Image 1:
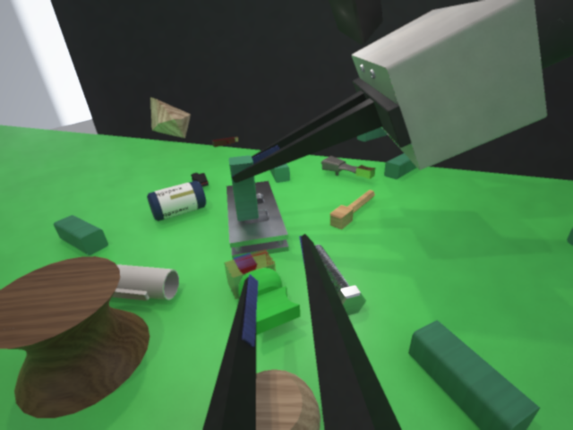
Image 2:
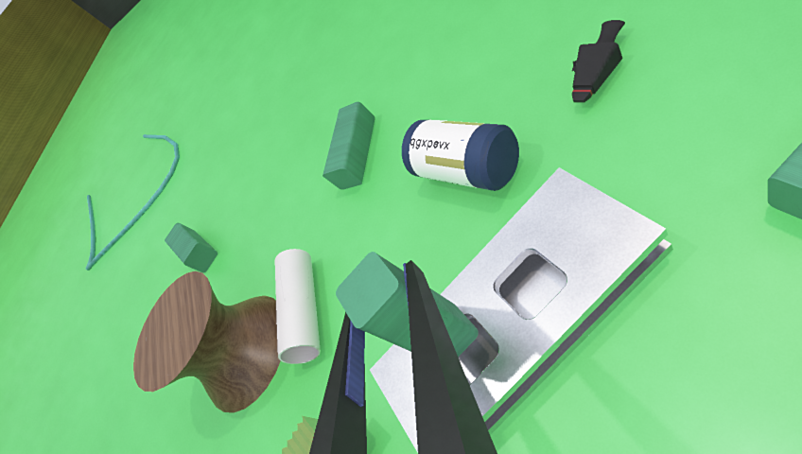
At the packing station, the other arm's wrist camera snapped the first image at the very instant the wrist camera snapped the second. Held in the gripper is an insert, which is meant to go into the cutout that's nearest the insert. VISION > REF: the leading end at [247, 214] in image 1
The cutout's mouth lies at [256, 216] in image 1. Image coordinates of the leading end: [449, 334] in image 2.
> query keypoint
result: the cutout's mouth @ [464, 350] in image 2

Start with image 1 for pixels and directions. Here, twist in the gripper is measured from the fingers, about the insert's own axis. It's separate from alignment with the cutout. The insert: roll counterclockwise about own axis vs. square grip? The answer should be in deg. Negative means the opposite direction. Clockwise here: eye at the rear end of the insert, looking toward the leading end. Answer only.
+13
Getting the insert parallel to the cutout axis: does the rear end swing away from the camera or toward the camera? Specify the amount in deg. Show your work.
If it were straight, the insert would be seen about 61° from end-on
It's seen about 61° from end-on
Its rear end leans 61 - 61 = 0°
Answer: 0°
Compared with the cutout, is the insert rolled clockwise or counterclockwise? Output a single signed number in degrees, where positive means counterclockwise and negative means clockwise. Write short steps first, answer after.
Across its leading end, its midline runs from [236, 216] to [257, 213]
Matched to the cutout, that would run from [236, 216] to [257, 213]
So it's rolled about 0°
Answer: 0
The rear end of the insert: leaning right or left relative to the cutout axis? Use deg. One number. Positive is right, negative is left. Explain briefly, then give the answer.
Leading end at [247, 214]
30 mm back along its center line: [243, 180]
If it were straight, that would be at [242, 180]
The difference has a component of 0.2 px right
At about 1.33 px/mm, that's 0.2 / 1.33 = 0.2 mm
Its rear end leans asin(0.2 / 30) = 0° that way
Answer: 0
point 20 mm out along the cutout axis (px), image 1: [253, 194]
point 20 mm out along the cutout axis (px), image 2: [433, 333]
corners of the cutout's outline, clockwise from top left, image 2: [467, 310], [502, 349], [461, 392], [429, 350]
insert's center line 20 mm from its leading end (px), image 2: [417, 316]
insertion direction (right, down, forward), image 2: [0.57, 0.44, 0.69]
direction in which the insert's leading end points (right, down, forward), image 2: [0.57, 0.44, 0.69]
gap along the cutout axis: 2.5 mm
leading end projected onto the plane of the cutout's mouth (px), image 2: [452, 336]
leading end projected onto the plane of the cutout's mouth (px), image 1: [247, 217]
